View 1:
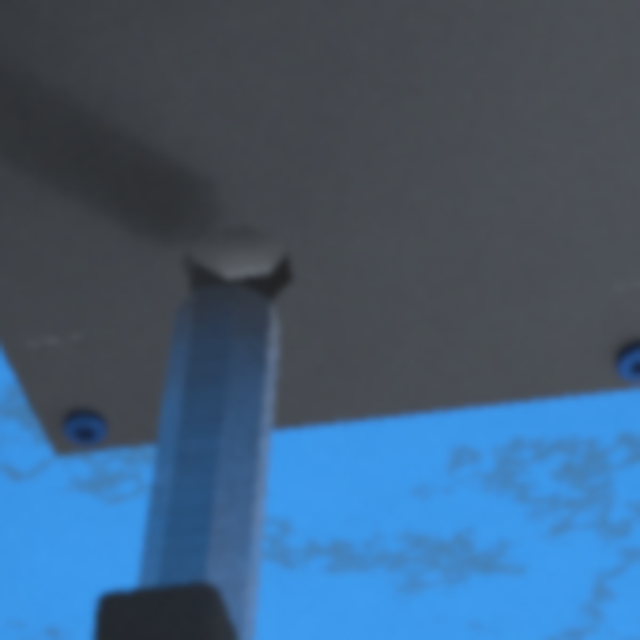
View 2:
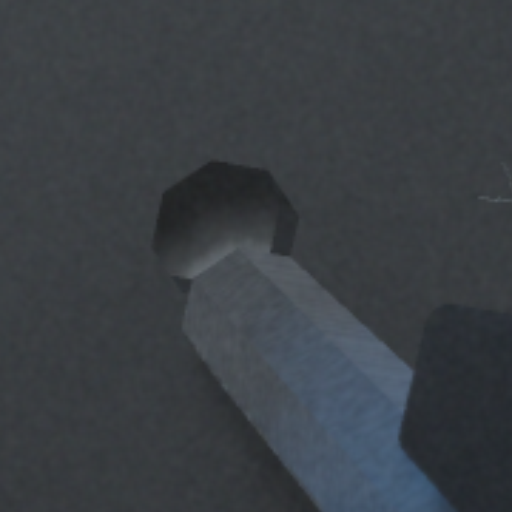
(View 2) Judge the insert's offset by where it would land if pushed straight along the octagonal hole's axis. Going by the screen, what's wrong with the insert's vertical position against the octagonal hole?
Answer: It's low
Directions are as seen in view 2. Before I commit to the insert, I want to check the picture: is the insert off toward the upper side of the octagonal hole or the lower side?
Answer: It's off toward the lower side in the picture.
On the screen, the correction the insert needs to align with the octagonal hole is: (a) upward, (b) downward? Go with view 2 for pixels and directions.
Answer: (a) upward
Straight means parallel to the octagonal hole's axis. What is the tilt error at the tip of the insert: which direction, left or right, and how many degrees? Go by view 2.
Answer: Left, 2°
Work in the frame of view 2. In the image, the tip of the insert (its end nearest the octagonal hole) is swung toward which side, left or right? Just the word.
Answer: left
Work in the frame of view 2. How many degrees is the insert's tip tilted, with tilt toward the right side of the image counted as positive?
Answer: -2°
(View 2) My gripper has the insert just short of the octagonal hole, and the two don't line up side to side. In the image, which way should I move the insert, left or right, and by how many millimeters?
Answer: Right, 0.6 mm
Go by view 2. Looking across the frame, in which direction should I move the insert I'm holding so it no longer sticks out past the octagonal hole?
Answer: To the right.
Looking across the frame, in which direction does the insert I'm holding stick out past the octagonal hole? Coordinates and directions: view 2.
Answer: To the left.
